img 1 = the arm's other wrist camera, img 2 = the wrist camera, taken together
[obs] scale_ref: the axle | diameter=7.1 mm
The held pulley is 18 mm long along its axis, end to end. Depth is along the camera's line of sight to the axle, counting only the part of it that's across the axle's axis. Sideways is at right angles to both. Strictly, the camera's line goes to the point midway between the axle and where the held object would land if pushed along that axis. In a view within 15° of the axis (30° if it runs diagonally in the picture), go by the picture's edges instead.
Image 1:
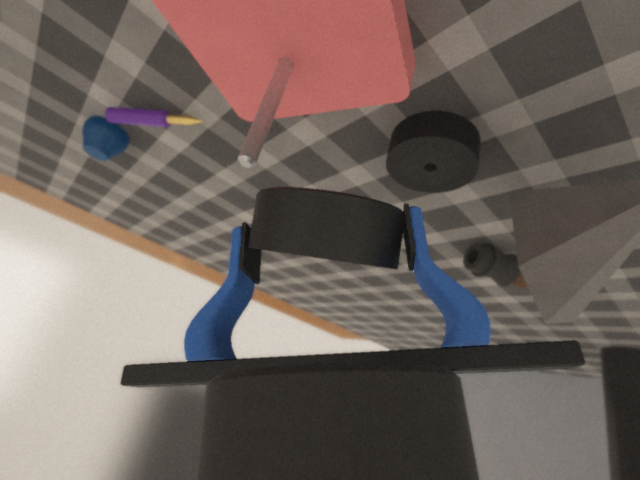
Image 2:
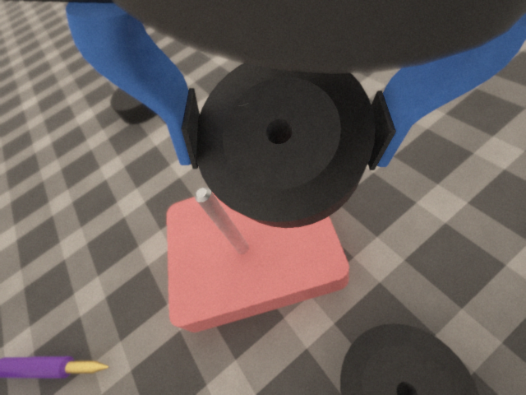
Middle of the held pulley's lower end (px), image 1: [330, 204]
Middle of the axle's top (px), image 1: [245, 164]
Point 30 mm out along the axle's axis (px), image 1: [217, 233]
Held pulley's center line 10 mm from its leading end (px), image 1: [326, 234]
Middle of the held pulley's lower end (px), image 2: [287, 153]
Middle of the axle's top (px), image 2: [201, 192]
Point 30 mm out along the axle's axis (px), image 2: [162, 140]
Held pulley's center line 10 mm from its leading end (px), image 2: [283, 142]
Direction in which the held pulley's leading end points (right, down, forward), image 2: [0.21, 0.19, 0.96]
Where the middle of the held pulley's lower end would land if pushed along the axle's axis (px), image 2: [294, 178]
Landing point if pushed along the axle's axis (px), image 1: [339, 171]
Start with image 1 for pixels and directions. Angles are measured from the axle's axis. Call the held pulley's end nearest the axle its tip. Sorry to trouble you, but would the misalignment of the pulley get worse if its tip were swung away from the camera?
No
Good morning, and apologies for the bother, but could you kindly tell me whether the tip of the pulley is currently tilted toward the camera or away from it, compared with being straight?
Toward
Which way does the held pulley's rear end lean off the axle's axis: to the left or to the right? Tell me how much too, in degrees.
10° right
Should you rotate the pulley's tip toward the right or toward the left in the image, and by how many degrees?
Toward the right, 10°
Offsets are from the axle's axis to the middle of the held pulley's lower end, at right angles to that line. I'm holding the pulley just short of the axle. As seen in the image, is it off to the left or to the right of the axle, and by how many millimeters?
To the right, 33.0 mm
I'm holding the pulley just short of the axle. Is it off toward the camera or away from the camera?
It's off toward the camera.
